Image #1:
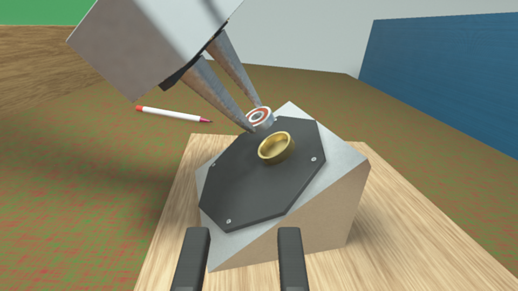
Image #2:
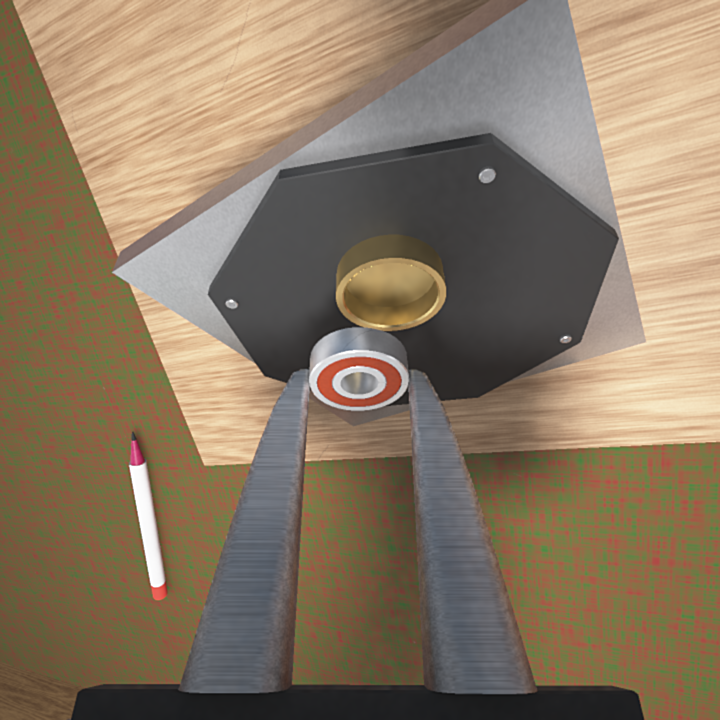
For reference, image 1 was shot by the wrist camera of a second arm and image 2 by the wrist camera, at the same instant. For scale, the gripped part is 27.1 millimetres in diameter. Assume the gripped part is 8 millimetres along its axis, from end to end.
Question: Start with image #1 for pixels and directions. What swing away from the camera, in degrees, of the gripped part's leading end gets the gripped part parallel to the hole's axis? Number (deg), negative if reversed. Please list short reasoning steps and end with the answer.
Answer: If it were straight, the gripped part would be seen about 62° from end-on
It's seen about 58° from end-on
Its back end leans 62 - 58 = 4° toward the camera, so its leading end points away from the camera
Answer: -4

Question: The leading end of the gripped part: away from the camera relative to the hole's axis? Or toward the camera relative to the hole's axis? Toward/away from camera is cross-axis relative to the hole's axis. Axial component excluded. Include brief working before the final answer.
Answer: Image #1: leading end at [260, 123], hole at [273, 144]
Image #2: leading end at [358, 360], hole at [390, 298]
Let g be the gap along the axis, d the offset away from image #1's camera, and s the offset to the right in image #1
s ≈ 1.4 mm
In image #1 it looks 21.8 mm out along the axis: 0.84 g + 0.55 d = 21.8
In image #2 it looks -10.1 mm across the axis (right is positive): -0.9 d - 0.44 s = -10.1
Solving: g = 19.1 mm, d = 10.5 mm
Answer: Away

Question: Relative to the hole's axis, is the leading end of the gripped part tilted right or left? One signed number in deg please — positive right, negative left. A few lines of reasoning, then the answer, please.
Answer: Leading end at [260, 123]
10 mm back along its center line: [255, 114]
If it were straight, that would be at [254, 114]
The difference has a component of 0.9 px right
At about 1.17 px/mm, that's 0.9 / 1.17 = 0.8 mm
Its back end leans asin(0.8 / 10) = 5° that way, so its leading end points left
Answer: -5

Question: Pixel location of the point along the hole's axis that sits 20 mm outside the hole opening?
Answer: [261, 128]

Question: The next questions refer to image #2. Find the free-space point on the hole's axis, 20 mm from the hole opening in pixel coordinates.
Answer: [394, 353]

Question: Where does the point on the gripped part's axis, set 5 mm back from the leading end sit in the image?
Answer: [359, 374]

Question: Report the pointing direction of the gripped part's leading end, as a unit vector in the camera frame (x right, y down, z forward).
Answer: [-0.02, -0.77, 0.64]

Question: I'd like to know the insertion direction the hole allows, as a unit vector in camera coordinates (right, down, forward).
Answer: [-0.01, -0.83, 0.55]

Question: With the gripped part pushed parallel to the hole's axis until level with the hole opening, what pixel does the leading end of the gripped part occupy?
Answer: [358, 307]

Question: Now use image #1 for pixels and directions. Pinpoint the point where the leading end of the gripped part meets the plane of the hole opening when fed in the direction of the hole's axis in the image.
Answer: [271, 138]
